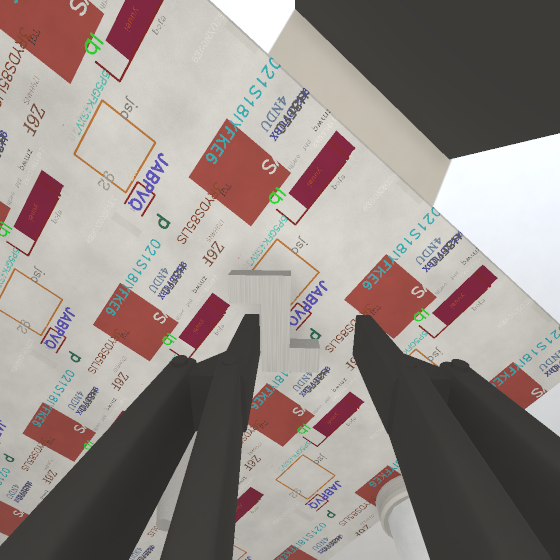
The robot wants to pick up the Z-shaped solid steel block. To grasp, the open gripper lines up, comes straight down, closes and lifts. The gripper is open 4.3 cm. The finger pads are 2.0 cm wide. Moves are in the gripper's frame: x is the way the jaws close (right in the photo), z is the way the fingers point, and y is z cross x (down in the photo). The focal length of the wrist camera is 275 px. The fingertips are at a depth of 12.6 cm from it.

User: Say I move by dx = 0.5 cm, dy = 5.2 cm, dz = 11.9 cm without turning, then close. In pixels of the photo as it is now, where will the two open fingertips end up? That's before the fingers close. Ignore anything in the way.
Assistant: [278, 323] and [324, 324]

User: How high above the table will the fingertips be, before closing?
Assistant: 0.8 cm

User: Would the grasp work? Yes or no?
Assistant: No

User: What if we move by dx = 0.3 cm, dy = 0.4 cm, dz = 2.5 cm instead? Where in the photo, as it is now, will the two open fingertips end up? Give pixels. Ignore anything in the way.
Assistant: [269, 319] and [348, 320]

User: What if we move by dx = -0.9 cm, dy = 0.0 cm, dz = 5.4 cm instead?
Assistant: [253, 294] and [319, 295]

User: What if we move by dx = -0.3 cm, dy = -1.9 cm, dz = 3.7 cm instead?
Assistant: [259, 272] and [335, 273]

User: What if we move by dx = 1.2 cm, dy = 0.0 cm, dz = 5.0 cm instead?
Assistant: [286, 296] and [354, 297]

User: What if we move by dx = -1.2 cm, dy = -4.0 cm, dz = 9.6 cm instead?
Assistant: [254, 225] and [311, 225]

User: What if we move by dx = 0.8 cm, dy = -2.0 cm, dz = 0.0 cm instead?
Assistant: [277, 293] and [376, 294]

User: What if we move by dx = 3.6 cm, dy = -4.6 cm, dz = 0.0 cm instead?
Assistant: [346, 233] and [453, 233]

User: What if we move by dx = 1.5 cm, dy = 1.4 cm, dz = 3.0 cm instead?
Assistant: [291, 332] and [366, 333]
